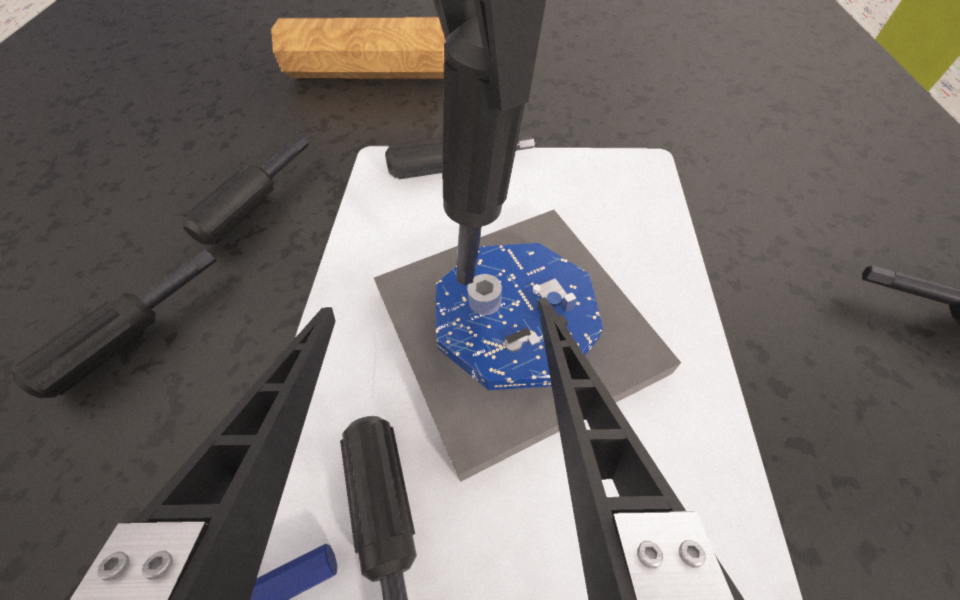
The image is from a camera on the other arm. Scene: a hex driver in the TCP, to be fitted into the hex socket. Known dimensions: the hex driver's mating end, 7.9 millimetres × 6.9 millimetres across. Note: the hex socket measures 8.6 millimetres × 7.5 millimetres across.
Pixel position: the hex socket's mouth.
(484, 287)

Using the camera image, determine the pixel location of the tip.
(465, 278)

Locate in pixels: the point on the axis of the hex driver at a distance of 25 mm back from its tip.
(469, 238)

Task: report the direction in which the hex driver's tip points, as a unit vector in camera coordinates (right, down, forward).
[-0.09, 0.52, 0.85]

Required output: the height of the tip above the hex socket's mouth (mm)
10.6 mm

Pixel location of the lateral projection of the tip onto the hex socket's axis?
(483, 272)

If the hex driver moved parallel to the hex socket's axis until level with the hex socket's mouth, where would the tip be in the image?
(466, 293)

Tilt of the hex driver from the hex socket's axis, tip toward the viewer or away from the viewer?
away

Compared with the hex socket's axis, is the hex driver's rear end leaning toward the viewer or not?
yes

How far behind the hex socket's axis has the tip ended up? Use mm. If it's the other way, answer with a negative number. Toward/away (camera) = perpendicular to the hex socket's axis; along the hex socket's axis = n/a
-2.4

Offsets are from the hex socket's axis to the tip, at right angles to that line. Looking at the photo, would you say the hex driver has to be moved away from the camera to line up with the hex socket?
Yes

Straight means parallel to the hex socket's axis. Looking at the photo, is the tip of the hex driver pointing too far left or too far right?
It's pointing too far left.

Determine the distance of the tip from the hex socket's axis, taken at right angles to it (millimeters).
8.2 mm
